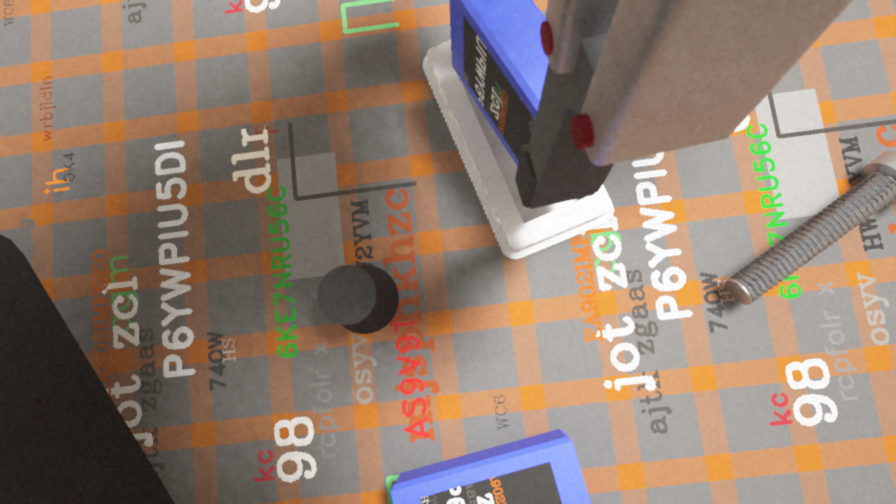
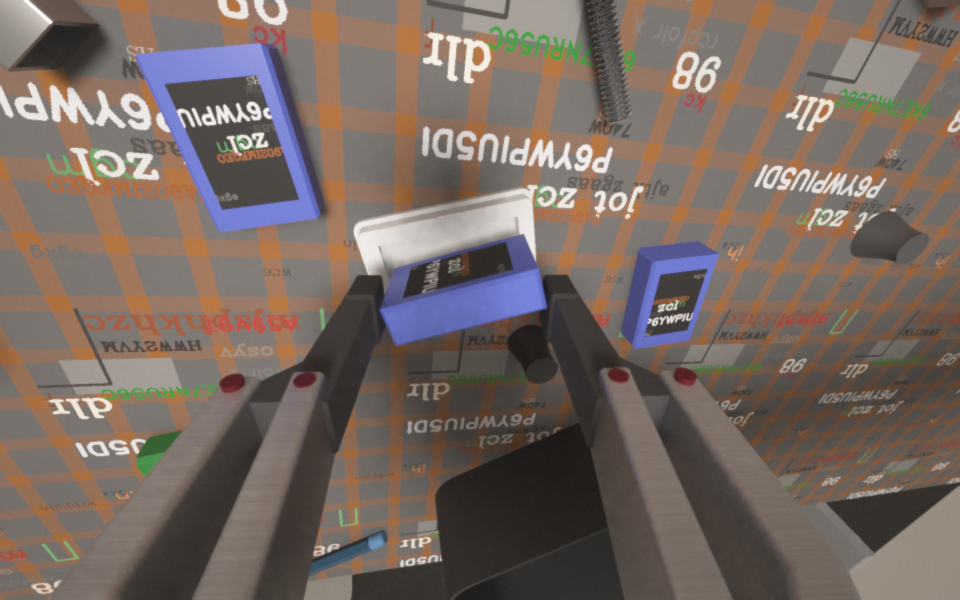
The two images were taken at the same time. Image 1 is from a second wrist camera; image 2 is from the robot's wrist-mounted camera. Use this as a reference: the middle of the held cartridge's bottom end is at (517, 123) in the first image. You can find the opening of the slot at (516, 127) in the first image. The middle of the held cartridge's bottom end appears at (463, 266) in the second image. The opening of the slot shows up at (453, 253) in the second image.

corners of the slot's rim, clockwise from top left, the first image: (451, 59), (510, 35), (585, 197), (523, 223)
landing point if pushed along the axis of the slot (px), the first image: (514, 135)
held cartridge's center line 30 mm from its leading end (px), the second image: (463, 302)

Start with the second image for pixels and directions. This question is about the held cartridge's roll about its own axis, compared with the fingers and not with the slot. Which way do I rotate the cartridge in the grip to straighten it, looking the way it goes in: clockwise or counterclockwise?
clockwise

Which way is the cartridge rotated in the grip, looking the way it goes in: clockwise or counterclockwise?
counterclockwise
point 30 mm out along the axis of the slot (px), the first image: (524, 85)
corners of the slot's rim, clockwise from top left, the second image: (378, 246), (517, 216), (521, 260), (391, 289)

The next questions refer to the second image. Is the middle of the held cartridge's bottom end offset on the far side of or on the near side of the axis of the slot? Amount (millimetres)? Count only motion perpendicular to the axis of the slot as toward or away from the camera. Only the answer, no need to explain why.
far side, 2 mm

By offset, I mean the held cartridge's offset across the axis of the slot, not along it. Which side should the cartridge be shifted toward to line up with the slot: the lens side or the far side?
the lens side
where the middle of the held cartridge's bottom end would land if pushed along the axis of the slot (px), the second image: (459, 255)

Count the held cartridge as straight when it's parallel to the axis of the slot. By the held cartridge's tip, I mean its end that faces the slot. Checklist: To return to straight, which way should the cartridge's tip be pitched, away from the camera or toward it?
The tip should be pitched 6° toward the camera.

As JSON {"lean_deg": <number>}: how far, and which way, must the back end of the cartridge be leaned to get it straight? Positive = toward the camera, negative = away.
{"lean_deg": -6}
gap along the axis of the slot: 10 mm
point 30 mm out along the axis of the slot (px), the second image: (465, 288)

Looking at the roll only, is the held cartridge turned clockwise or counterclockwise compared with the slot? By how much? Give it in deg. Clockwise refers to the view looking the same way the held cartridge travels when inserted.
counterclockwise, 7°
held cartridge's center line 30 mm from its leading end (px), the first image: (528, 59)

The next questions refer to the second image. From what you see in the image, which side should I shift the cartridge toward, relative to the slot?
The left

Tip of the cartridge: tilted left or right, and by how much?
Right by 8°

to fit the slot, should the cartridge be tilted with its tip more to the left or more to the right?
left
